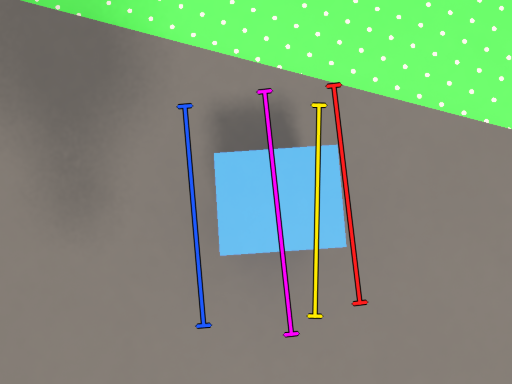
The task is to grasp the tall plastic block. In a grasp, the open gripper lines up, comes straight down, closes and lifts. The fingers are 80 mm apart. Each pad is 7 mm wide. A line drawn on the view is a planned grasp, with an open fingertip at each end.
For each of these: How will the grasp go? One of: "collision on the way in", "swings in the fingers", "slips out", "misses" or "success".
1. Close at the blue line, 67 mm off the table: misses
